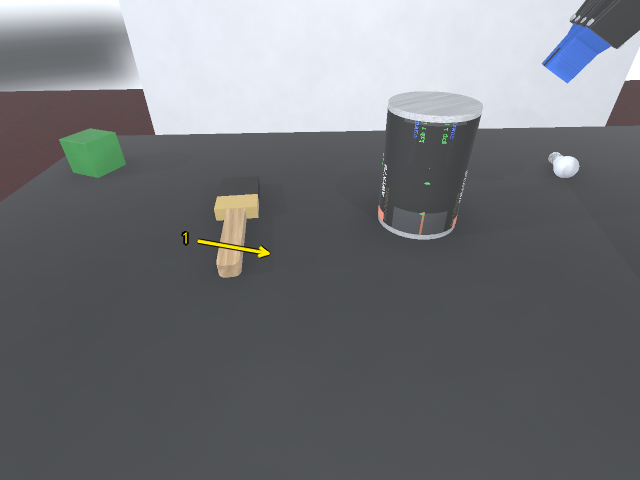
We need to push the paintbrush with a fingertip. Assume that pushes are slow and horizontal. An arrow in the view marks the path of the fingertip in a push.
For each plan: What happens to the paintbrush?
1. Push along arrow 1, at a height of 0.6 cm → It slides, and turns counterclockwise by about 30° (seen from above).
